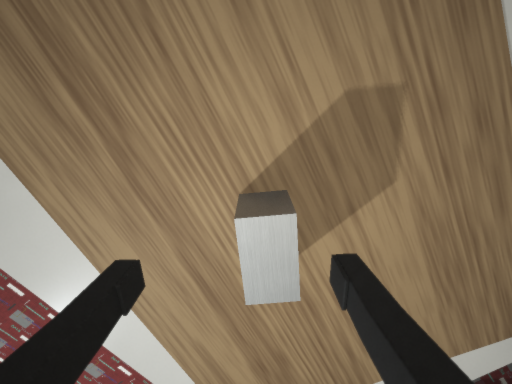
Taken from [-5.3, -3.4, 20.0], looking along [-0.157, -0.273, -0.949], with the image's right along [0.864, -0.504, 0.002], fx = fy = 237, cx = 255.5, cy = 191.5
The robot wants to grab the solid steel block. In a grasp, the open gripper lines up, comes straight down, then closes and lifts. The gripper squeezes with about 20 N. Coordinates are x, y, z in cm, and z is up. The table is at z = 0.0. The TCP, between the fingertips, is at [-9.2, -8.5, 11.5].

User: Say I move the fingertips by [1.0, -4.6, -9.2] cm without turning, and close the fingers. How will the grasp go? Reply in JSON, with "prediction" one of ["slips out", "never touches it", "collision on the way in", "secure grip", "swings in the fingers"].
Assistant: {"prediction": "secure grip"}
